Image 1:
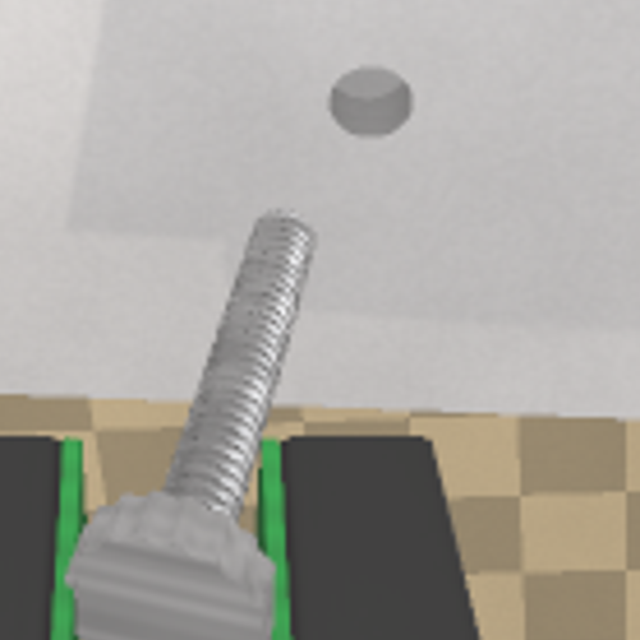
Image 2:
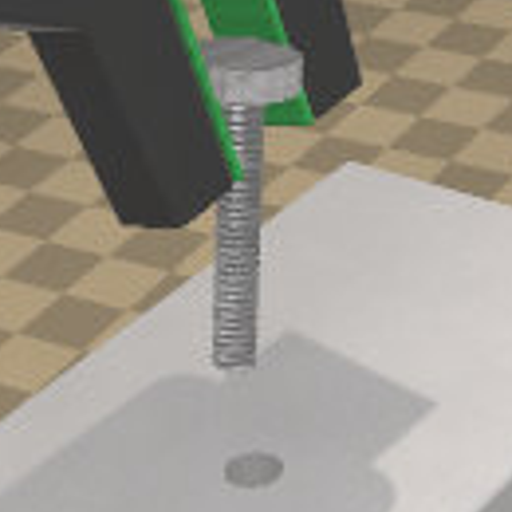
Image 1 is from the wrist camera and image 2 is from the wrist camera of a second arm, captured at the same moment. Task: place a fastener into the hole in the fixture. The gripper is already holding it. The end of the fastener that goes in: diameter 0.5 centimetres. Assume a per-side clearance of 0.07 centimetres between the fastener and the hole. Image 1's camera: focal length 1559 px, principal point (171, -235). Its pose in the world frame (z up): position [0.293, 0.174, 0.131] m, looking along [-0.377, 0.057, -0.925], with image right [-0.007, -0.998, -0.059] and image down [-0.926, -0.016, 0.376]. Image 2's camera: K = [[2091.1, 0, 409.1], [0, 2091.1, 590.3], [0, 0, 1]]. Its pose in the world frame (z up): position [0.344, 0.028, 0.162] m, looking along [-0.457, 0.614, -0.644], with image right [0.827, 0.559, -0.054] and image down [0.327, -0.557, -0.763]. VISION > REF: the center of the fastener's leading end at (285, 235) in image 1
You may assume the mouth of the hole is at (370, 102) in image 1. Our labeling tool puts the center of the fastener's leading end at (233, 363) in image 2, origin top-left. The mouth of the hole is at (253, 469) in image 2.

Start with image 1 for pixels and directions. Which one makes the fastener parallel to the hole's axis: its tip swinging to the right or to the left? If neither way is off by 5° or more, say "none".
Left
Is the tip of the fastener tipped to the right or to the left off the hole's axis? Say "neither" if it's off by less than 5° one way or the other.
Right
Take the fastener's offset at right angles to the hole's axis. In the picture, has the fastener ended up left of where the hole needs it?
Yes
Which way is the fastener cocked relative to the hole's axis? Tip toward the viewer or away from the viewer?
Away
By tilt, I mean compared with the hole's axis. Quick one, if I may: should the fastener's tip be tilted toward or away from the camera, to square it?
Toward
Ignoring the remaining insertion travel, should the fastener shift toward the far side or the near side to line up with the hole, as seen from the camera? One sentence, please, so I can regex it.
It should shift toward the near side.
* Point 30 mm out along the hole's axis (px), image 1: (400, 391)
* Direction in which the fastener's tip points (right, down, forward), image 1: [0.26, -0.36, 0.90]
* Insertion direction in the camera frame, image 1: [0.06, -0.38, 0.92]
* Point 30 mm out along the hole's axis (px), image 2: (222, 227)
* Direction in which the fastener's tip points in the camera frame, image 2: [-0.07, 0.86, 0.51]
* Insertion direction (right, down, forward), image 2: [0.05, 0.76, 0.64]
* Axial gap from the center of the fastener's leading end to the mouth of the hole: 7.6 mm
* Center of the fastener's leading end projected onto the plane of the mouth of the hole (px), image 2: (241, 420)
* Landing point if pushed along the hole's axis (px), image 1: (284, 172)
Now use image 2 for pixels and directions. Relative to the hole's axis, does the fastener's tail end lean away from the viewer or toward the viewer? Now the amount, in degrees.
8.4° away
